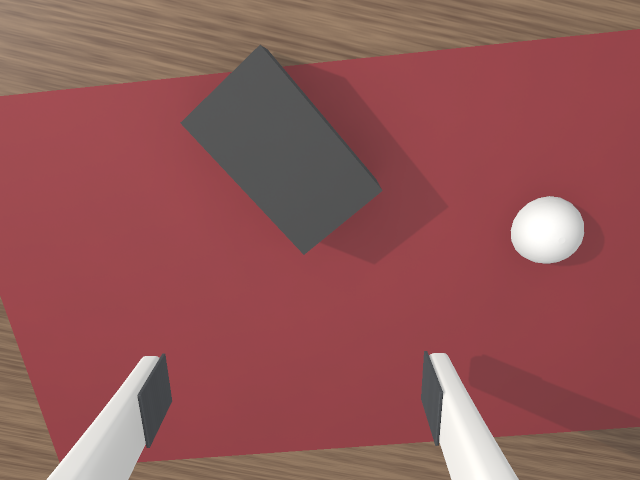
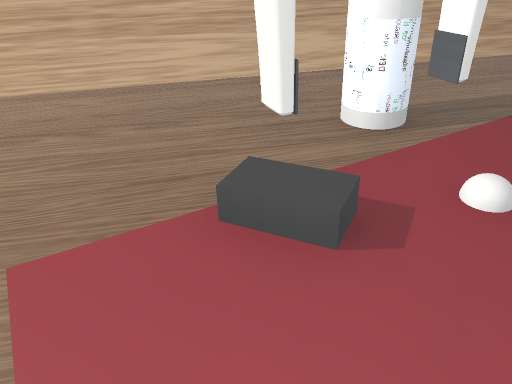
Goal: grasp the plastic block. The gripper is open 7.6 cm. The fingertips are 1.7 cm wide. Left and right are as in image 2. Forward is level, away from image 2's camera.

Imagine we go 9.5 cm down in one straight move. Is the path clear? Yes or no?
No
